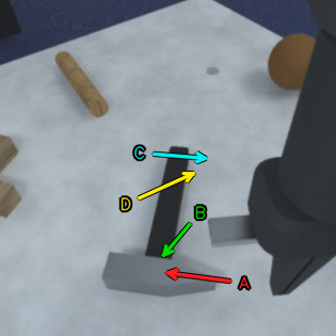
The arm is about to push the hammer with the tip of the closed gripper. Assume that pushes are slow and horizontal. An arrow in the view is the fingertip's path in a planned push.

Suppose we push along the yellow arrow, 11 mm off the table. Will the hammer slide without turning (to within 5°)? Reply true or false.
false
